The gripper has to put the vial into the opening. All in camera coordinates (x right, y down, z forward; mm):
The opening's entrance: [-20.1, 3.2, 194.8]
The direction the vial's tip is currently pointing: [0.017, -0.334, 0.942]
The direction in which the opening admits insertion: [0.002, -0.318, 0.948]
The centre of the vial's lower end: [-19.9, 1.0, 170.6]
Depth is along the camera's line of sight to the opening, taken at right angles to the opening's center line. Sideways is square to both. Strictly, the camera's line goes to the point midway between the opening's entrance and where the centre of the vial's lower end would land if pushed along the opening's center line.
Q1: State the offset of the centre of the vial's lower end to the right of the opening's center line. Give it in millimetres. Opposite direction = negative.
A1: -3

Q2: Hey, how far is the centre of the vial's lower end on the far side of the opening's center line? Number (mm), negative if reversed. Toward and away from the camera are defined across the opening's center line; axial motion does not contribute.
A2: -9

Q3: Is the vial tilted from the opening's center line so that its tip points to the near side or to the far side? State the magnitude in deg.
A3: 1 deg to the near side

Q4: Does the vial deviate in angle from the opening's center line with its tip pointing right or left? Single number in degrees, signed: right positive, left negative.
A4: 1
